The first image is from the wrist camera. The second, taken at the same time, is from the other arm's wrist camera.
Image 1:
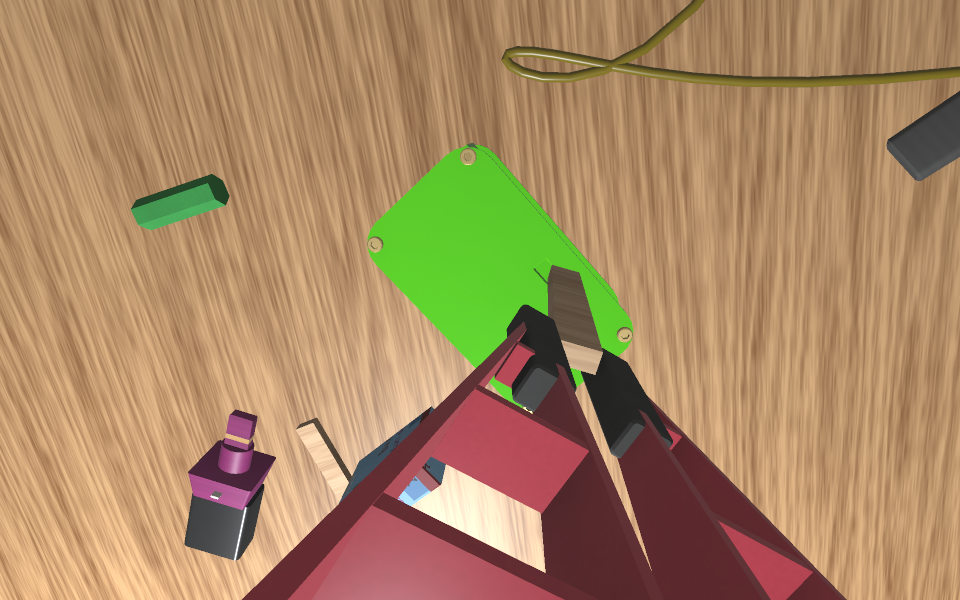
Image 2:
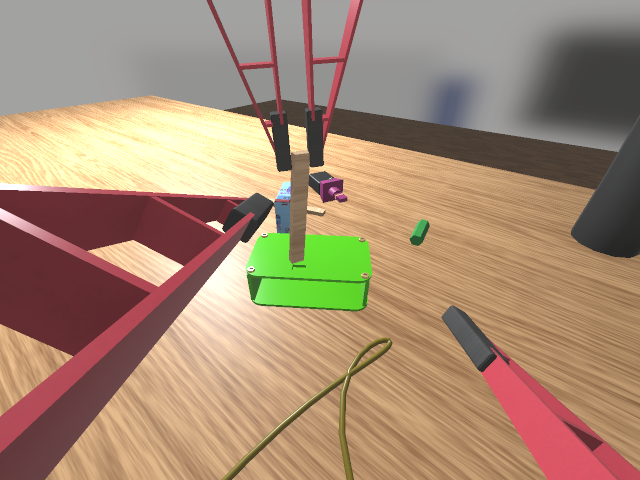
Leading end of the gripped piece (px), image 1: (563, 275)
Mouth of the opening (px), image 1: (549, 274)
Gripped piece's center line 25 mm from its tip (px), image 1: (566, 292)
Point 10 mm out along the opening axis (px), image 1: (550, 281)
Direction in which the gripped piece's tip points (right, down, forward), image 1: [0.12, -0.25, 0.96]
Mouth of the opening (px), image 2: (299, 267)
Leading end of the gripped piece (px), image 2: (296, 260)
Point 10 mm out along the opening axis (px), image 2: (298, 257)
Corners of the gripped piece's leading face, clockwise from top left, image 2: (289, 259), (300, 256), (304, 260), (291, 264)
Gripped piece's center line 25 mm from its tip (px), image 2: (297, 232)
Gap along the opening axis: 11 mm
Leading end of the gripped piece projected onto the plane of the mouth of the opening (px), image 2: (297, 271)
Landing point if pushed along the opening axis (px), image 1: (561, 267)

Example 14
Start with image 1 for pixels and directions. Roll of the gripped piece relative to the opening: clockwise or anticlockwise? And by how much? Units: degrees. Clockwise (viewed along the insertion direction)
33 degrees anticlockwise

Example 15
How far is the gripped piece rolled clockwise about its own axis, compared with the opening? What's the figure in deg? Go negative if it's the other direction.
-33

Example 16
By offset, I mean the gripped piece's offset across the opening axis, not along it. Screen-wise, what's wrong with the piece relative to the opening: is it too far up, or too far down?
It's too far up on the screen.

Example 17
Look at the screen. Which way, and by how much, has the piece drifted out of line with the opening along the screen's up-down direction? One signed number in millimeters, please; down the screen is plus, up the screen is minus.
-2 mm

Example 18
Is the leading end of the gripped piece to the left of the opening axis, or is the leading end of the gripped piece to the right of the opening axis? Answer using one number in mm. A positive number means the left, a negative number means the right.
-4

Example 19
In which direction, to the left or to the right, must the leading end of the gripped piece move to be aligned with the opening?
Left

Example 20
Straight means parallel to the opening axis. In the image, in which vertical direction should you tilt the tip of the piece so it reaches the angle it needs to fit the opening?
Up

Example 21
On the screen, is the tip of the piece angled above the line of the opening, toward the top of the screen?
No

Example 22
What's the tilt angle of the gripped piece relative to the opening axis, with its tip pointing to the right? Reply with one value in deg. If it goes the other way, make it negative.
3

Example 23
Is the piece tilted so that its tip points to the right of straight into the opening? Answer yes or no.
yes

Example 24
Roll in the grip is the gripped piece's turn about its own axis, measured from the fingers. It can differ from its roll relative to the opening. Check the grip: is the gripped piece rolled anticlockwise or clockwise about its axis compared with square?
Anticlockwise

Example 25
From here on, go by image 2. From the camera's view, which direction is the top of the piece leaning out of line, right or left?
Right

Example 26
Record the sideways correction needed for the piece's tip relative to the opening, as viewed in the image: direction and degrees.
Right, 4°
